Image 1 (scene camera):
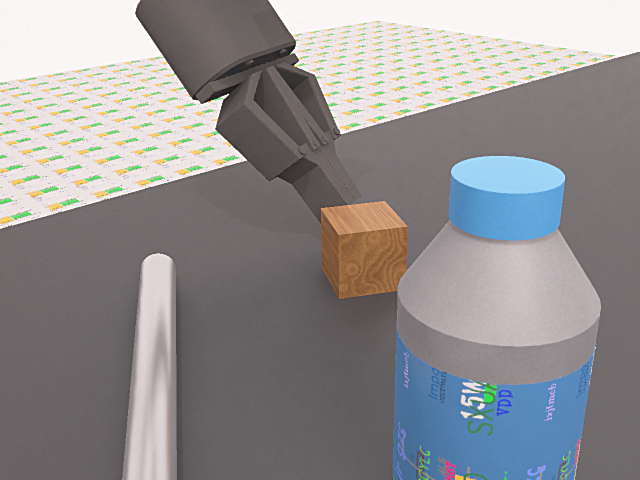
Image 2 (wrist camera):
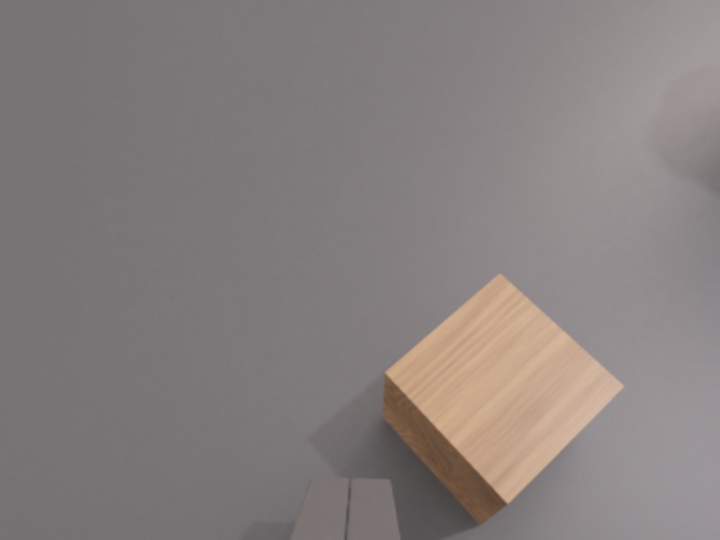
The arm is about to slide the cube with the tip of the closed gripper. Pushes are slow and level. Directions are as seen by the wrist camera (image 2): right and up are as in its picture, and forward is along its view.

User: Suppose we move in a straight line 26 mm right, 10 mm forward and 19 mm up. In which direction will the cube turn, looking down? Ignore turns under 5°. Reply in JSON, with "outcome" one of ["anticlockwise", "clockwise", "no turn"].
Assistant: {"outcome": "no turn"}

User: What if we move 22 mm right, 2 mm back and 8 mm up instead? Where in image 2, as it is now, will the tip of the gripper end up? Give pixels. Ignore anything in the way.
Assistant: (455, 494)
